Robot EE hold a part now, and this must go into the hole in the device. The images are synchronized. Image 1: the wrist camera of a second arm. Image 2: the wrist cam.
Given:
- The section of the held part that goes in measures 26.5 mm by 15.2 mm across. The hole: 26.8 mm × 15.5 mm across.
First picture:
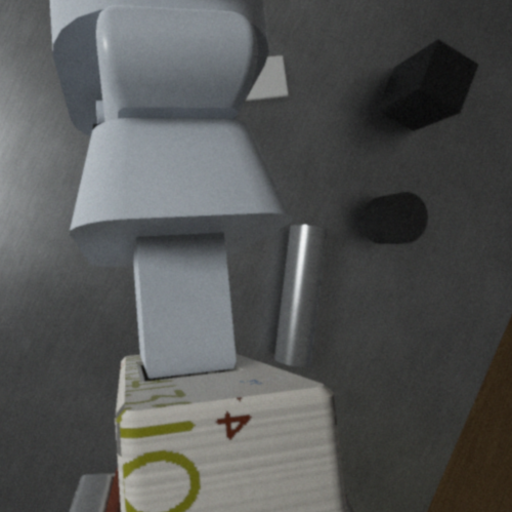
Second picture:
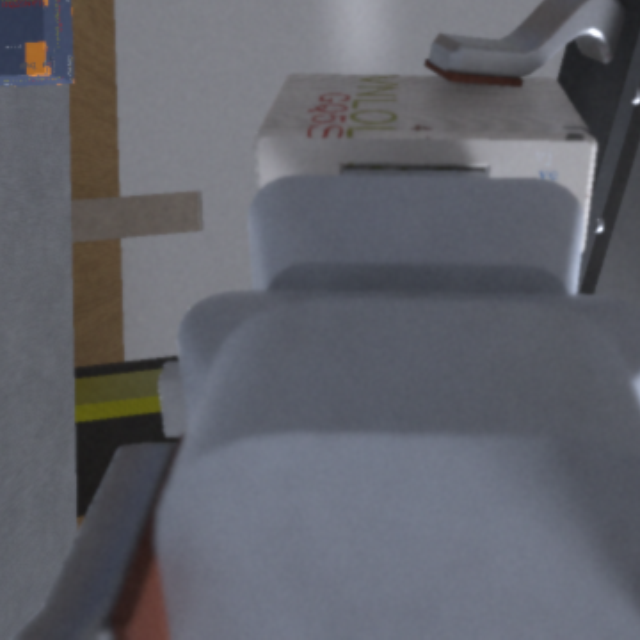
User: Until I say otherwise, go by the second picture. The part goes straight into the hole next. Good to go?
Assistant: Yes. It's lined up and straight, so push it straight in.
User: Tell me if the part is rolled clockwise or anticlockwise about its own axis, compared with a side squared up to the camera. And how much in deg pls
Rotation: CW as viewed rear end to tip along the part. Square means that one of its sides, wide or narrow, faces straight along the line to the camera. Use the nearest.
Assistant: clockwise, 2°
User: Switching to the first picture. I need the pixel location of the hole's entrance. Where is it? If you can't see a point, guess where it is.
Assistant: [181, 365]
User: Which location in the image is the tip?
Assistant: [181, 364]
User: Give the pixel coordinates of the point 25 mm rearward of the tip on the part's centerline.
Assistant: [171, 240]
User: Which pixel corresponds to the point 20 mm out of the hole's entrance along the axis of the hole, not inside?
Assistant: [173, 265]
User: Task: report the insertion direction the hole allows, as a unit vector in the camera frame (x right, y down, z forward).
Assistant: [0.09, 0.99, -0.08]
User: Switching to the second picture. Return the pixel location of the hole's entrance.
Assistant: [414, 204]
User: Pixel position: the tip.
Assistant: [413, 204]
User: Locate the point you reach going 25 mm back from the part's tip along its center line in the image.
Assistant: [415, 281]
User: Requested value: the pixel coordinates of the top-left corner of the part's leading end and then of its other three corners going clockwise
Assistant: [347, 169], [480, 171], [477, 237], [348, 236]
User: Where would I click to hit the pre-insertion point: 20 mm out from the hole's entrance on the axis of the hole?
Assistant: [415, 262]
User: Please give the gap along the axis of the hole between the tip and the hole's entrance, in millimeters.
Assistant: 0.2 mm
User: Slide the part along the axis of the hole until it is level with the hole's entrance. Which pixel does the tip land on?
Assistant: [413, 204]
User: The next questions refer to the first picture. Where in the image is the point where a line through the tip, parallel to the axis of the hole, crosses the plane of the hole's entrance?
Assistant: [181, 365]
